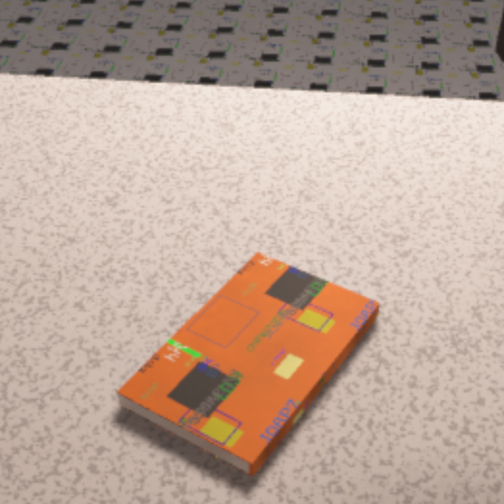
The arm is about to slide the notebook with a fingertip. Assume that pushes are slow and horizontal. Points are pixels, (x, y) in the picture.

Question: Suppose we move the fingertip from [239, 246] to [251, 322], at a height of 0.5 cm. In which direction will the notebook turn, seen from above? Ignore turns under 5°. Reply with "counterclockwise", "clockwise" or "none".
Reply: clockwise
